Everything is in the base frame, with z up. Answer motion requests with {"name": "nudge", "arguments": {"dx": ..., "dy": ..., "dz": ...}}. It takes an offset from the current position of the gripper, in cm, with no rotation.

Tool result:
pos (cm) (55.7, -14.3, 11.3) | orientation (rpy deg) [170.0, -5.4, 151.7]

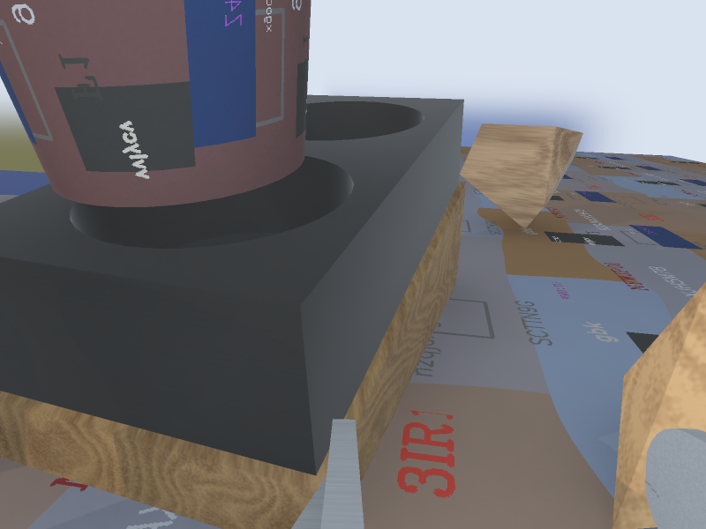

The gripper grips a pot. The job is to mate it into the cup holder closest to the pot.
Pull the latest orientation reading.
[170.0, -5.4, 151.7]
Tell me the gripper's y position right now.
-14.3
